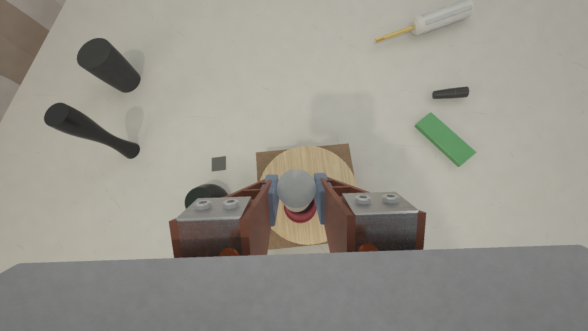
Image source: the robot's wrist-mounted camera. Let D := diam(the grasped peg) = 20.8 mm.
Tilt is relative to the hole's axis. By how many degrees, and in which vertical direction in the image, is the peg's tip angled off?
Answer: 6° up
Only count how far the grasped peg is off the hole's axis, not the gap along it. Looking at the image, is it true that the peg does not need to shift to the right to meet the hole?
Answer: No
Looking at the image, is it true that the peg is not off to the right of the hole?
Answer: Yes
